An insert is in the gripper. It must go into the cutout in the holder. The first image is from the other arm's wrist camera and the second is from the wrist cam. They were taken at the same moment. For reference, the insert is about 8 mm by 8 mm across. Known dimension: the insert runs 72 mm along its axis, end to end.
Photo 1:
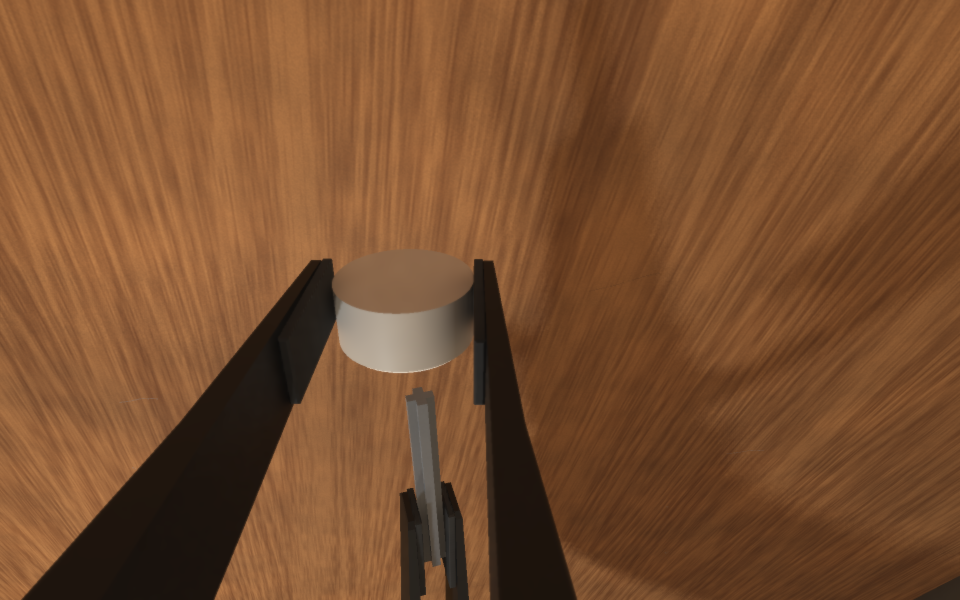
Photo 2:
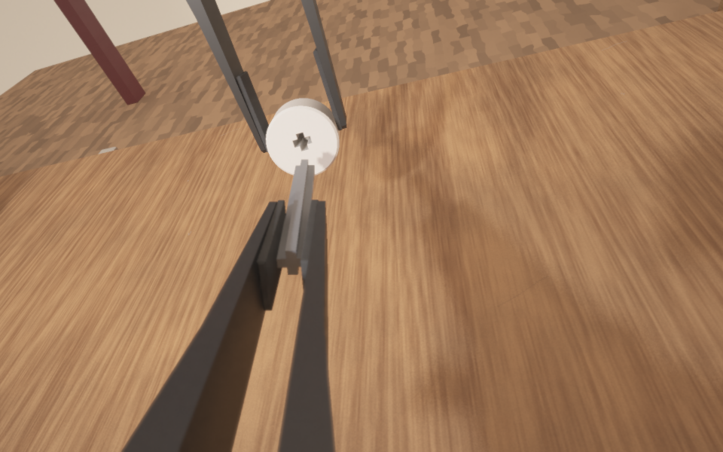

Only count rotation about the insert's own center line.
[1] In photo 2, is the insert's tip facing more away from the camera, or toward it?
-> away
